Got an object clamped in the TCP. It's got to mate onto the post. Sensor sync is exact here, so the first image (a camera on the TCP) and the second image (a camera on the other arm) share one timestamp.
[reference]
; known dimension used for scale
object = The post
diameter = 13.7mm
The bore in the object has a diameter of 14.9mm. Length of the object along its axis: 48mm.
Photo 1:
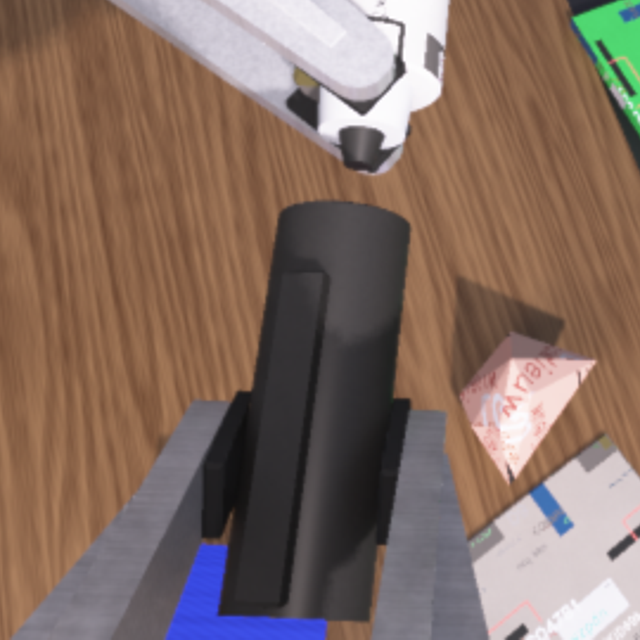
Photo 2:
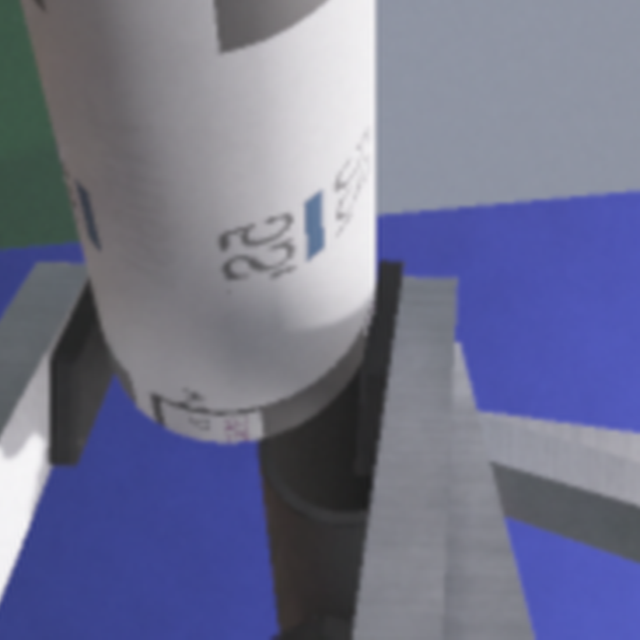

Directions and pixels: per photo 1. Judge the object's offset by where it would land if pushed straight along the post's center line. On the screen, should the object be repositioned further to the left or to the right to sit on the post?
It should be repositioned further to the right.
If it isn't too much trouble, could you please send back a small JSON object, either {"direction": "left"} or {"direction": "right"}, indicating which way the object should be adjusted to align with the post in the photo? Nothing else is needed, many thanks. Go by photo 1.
{"direction": "right"}
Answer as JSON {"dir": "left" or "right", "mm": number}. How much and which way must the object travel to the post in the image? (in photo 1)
{"dir": "right", "mm": 0.9}
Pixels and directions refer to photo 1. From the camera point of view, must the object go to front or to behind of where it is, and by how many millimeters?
To behind, 8.7 mm
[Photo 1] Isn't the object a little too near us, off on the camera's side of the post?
Yes
